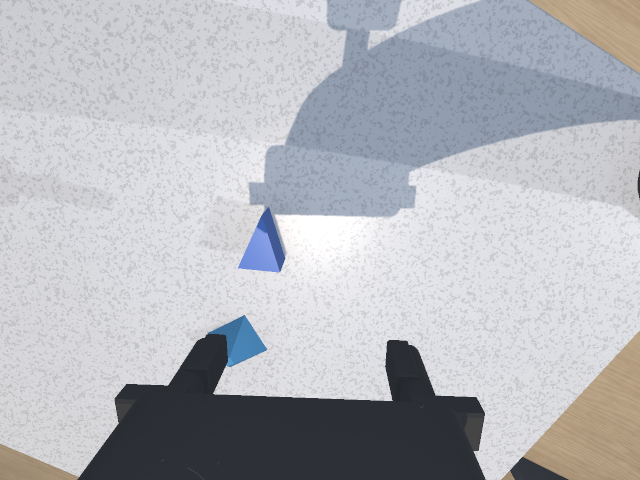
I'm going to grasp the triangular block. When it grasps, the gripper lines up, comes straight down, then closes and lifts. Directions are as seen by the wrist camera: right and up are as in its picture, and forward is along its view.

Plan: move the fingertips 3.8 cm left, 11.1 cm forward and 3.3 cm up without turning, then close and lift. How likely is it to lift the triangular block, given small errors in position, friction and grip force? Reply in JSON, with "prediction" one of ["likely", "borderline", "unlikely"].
{"prediction": "unlikely"}
